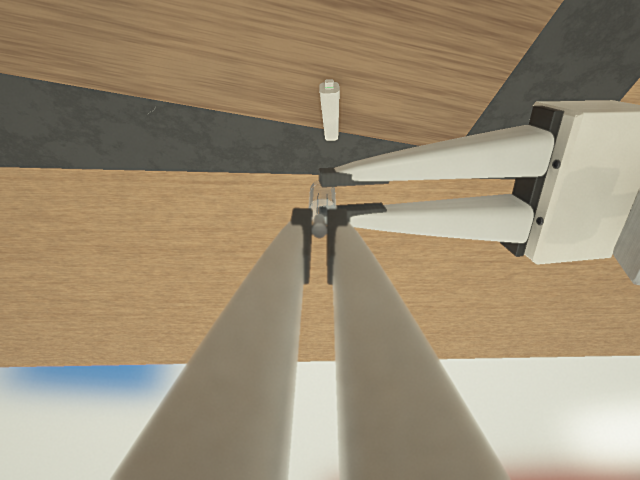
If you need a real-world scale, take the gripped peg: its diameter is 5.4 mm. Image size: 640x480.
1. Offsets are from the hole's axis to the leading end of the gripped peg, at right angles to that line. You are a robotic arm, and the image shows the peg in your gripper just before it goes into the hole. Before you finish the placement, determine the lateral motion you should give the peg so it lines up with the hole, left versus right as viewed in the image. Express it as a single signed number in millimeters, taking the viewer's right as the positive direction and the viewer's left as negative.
+1.4 mm
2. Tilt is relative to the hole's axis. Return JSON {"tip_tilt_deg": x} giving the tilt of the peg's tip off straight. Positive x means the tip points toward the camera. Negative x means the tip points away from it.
{"tip_tilt_deg": -20}
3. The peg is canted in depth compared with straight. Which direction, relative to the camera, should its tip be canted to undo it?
Toward the camera
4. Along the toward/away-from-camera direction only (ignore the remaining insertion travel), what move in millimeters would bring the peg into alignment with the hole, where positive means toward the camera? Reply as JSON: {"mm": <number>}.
{"mm": 1.1}
